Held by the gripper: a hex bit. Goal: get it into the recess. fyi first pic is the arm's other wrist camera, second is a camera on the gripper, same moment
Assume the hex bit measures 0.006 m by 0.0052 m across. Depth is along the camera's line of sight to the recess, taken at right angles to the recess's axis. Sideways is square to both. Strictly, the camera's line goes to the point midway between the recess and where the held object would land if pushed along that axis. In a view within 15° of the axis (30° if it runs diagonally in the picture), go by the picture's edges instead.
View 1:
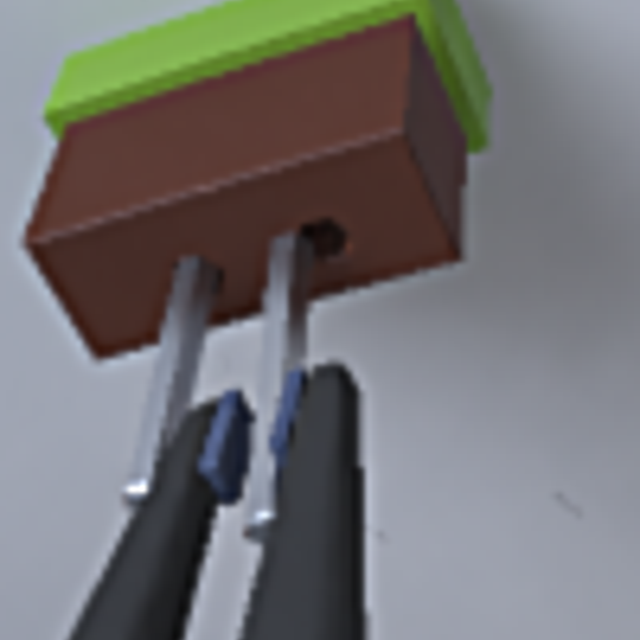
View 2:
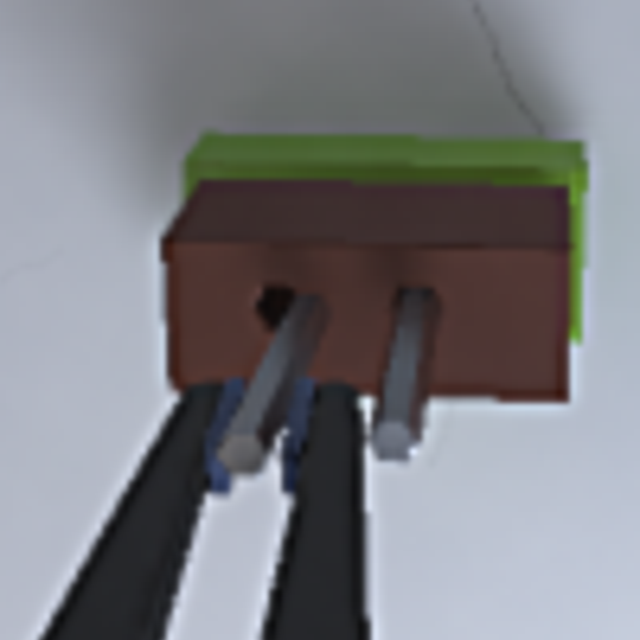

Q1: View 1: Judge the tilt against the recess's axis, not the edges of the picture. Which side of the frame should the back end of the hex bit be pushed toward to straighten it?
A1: Left

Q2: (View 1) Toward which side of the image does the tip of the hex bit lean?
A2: Left

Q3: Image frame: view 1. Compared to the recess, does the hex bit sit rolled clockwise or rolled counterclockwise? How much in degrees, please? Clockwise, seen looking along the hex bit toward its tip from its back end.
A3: Unclear from this view: somewhere between 12° clockwise and 23° counterclockwise. I'd look again from closer, or from another side.

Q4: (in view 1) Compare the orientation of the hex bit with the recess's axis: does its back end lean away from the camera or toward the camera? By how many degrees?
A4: Away, 1°

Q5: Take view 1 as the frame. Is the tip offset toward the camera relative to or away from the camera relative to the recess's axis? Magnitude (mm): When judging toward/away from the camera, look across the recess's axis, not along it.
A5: Away, 1.7 mm

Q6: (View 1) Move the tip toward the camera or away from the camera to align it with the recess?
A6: Toward
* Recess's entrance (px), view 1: (324, 241)
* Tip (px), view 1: (292, 248)
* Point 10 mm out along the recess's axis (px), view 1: (317, 291)
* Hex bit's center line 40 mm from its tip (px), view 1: (273, 482)
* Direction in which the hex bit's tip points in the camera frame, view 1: [-0.07, -0.69, 0.72]
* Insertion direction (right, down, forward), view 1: [-0.03, -0.67, 0.75]
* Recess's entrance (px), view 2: (278, 307)
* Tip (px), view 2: (310, 312)
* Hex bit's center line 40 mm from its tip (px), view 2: (255, 428)
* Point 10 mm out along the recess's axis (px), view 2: (267, 335)
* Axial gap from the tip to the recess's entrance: 0.3 mm
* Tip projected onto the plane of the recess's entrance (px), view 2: (310, 311)
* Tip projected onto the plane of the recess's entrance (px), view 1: (292, 247)
